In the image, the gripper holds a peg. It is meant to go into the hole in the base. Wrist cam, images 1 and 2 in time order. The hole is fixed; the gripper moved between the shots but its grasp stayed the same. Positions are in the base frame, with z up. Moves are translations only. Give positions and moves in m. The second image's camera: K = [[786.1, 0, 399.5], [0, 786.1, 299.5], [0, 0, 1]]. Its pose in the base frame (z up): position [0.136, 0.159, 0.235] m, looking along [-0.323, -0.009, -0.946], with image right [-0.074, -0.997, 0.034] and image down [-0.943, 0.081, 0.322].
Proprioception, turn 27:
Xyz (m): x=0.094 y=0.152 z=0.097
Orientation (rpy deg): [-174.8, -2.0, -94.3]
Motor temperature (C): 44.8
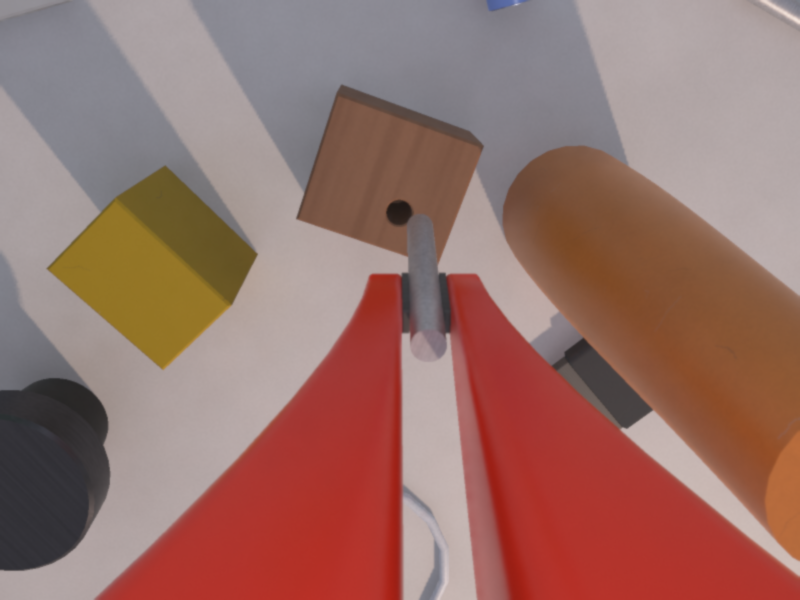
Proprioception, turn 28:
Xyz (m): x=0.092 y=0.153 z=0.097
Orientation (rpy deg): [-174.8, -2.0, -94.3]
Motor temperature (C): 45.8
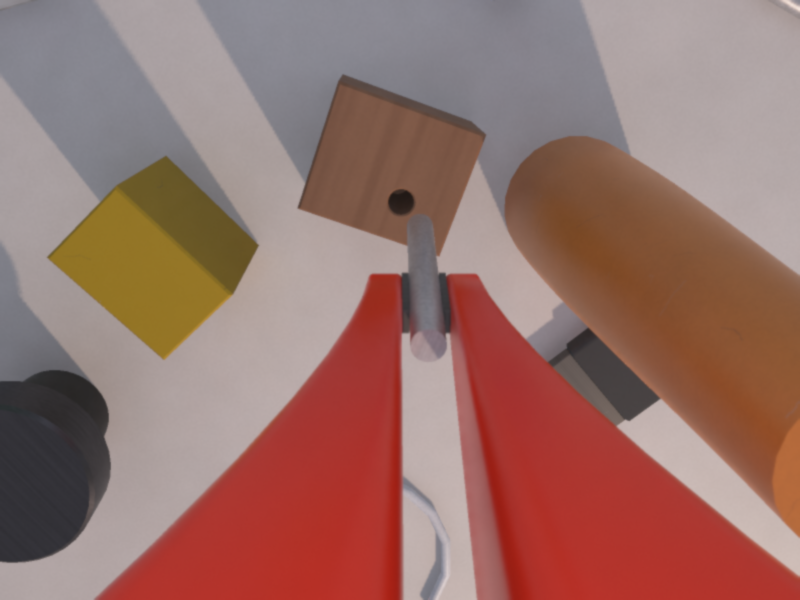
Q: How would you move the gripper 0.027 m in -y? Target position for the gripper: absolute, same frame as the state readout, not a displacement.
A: x=0.092 y=0.126 z=0.097
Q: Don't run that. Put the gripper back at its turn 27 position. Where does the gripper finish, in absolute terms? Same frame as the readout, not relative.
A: x=0.094 y=0.152 z=0.097
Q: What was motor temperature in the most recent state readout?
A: 45.8 C
